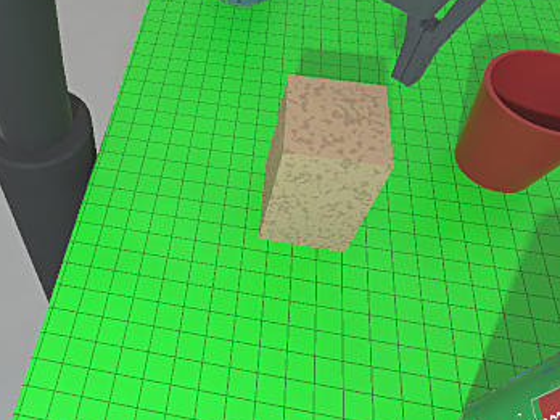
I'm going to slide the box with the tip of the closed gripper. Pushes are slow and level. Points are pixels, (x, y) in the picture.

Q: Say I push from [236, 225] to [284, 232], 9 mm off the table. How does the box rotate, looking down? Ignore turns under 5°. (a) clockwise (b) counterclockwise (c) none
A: b
